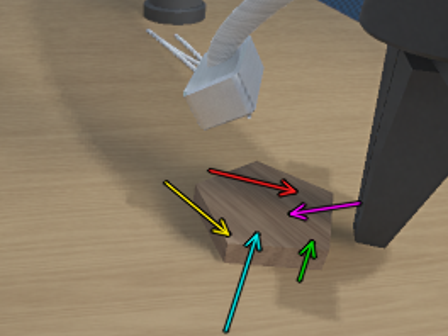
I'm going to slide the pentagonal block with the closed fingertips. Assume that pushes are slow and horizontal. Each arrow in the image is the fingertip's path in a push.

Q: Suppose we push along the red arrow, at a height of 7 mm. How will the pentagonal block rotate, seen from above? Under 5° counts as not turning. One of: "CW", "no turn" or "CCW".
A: CW
